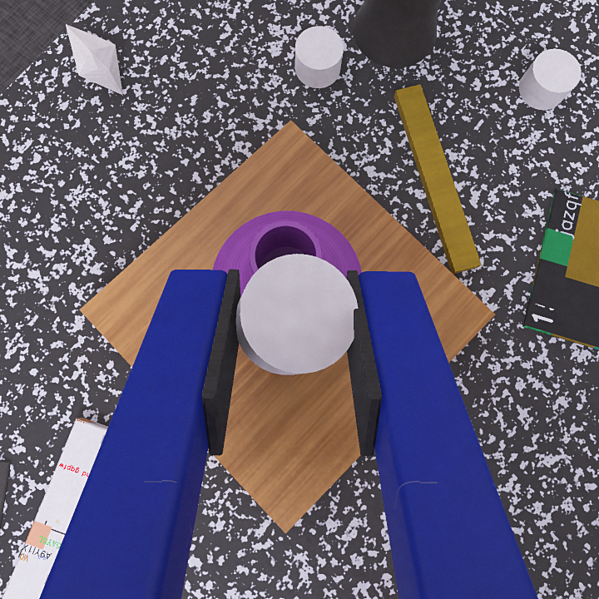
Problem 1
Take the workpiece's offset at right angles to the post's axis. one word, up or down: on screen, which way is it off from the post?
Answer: down

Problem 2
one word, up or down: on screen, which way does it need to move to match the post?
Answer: up

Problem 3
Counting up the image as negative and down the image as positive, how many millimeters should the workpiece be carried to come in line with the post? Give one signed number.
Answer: -17.4 mm

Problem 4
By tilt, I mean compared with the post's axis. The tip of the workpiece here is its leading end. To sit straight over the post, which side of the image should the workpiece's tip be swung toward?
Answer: Right

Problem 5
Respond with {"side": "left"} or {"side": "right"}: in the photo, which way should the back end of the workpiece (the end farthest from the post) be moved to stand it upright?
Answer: {"side": "left"}

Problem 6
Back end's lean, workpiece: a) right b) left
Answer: a
